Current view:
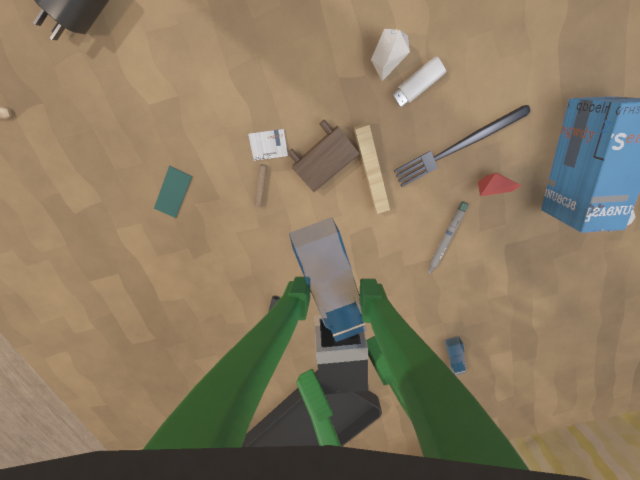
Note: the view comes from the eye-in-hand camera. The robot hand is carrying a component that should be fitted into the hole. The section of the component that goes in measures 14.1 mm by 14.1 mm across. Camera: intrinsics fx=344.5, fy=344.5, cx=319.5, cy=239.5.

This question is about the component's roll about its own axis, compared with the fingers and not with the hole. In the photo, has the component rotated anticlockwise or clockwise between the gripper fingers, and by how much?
It has rotated 14° anticlockwise between the fingers.

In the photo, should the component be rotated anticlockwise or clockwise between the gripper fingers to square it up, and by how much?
It should be rotated 14° clockwise between the fingers.

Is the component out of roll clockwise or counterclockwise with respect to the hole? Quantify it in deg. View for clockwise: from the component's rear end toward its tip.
8° counterclockwise

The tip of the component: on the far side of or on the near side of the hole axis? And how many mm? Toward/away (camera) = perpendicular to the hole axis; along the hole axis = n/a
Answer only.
1 mm to the far side

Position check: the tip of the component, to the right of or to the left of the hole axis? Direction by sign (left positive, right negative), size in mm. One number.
-4

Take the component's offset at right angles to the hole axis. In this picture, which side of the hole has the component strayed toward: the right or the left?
It has strayed toward the right.
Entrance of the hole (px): [339, 330]
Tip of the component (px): [347, 325]
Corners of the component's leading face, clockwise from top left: [330, 320], [357, 310], [365, 330], [336, 341]
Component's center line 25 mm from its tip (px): [332, 283]
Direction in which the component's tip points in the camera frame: [0.29, 0.81, 0.51]
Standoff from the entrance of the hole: 2 mm
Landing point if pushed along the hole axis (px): [347, 329]
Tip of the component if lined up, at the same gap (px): [339, 327]
